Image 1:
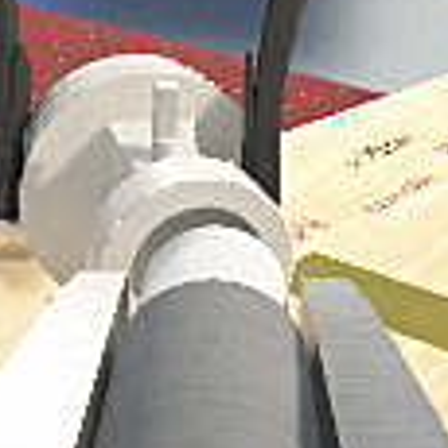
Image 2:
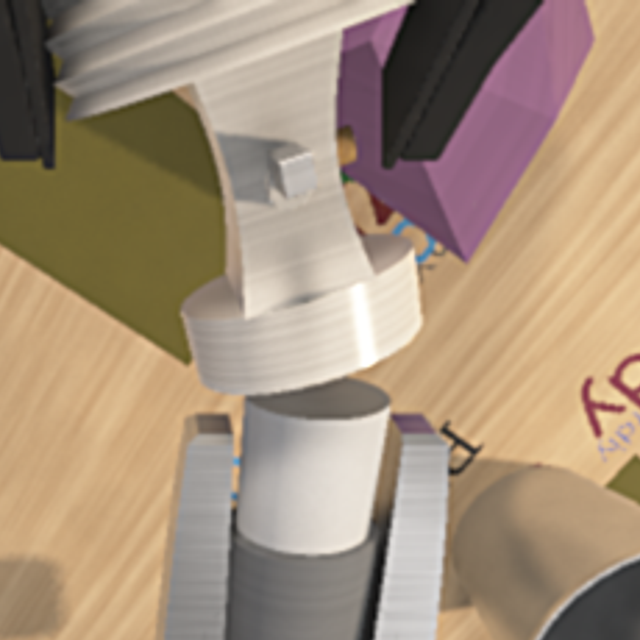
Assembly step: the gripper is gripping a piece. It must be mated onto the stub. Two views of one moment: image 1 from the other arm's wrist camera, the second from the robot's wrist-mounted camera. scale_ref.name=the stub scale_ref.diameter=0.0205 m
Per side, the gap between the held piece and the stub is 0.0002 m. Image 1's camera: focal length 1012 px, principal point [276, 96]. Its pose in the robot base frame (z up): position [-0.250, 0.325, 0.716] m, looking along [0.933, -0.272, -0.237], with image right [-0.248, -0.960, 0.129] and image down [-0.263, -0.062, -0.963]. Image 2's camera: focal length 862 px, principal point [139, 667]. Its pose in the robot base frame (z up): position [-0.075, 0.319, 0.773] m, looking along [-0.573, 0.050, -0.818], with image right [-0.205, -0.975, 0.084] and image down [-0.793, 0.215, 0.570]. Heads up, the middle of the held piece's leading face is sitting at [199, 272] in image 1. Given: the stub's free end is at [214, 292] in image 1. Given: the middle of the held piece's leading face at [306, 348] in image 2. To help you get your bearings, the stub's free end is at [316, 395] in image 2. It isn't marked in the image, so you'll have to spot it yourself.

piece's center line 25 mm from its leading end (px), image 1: [161, 213]
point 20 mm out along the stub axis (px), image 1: [216, 237]
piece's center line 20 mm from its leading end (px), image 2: [277, 190]
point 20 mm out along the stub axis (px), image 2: [335, 240]
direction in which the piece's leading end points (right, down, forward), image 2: [0.29, 0.78, 0.55]
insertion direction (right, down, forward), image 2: [0.00, 0.81, 0.59]
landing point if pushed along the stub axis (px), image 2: [301, 395]
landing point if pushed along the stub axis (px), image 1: [198, 291]
